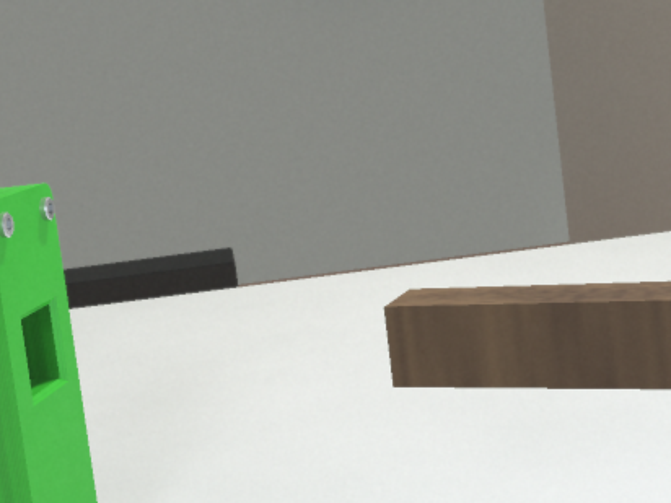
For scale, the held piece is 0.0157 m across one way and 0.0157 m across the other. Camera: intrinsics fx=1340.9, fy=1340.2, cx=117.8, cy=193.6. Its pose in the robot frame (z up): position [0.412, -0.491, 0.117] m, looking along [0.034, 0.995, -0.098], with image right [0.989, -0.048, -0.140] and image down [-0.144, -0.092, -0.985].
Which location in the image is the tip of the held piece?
[401, 336]

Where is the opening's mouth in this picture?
[45, 349]

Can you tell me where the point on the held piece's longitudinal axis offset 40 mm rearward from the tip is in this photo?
[615, 334]

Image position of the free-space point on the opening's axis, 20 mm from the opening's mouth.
[131, 344]

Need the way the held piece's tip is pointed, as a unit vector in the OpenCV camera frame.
[-0.86, 0.06, 0.51]

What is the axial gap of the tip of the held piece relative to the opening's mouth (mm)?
76.0 mm

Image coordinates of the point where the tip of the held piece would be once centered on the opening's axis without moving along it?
[400, 328]

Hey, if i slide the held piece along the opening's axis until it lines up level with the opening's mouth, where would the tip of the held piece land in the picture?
[46, 357]

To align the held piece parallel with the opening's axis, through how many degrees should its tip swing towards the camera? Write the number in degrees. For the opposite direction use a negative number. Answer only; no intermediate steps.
+10

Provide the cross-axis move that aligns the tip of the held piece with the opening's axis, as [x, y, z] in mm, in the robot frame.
[0.0, 0.1, 1.8]

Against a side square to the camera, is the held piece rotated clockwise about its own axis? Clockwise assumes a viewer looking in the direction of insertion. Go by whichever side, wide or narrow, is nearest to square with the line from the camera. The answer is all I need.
No

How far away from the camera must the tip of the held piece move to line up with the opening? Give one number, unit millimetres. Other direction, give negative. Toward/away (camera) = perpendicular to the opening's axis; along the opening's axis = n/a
-0.3

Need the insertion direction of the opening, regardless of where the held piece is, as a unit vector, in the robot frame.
[-0.92, 0.39, 0.00]

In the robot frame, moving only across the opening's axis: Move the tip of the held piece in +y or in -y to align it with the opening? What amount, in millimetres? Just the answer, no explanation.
+y, 0.1 mm

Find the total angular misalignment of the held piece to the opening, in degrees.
10°
